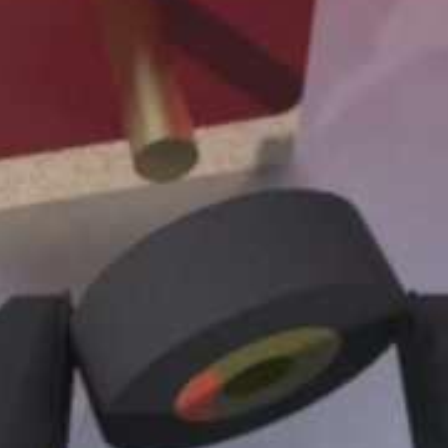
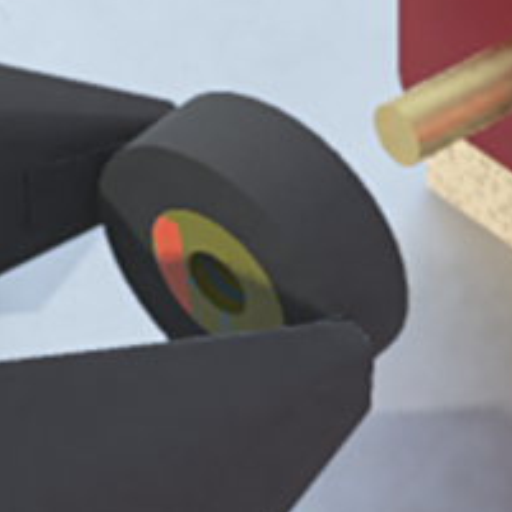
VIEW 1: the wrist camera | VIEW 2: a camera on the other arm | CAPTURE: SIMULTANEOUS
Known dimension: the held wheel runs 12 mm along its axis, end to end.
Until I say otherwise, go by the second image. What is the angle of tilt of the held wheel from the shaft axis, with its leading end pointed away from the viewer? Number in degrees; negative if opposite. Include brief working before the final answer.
Leading end at (289, 221)
10 mm back along its center line: (228, 273)
If it were straight, that would be at (216, 261)
The difference has a component of 2.7 px toward the viewer
At about 4.05 px/mm, that's 2.7 / 4.05 = 0.7 mm
Its back end leans asin(0.7 / 10) = 4° that way, so its leading end points away from the viewer
=> 4

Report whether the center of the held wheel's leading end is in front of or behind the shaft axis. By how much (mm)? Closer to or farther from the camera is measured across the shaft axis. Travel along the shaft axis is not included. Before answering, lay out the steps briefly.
The second image: leading end at (289, 221), shaft at (396, 135)
The first image: leading end at (216, 285), shaft at (166, 160)
Let g be the gap along the axis, d the offset away from the second image's camera, and s the offset downward in the second image
s ≈ 2.9 mm
In the second image it looks 14.8 mm out along the axis: 0.86 g + 0.51 d = 14.8
In the first image it looks 2.0 mm across the axis (right is positive): -0.79 d + 0.62 s = 2.0
Solving: g = 17.4 mm, d = -0.3 mm
=> 0.3 mm in front

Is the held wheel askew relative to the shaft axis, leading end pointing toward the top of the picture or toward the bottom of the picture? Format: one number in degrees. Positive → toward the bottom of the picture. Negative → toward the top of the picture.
-10
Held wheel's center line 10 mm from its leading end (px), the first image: (251, 362)
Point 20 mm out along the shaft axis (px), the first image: (201, 299)
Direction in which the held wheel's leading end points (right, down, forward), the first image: [-0.35, -0.81, 0.47]
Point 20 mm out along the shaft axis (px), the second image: (257, 209)
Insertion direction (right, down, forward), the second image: [0.73, -0.39, 0.56]
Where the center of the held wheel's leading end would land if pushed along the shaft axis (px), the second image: (409, 157)
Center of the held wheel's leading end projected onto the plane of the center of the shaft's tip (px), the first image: (185, 167)
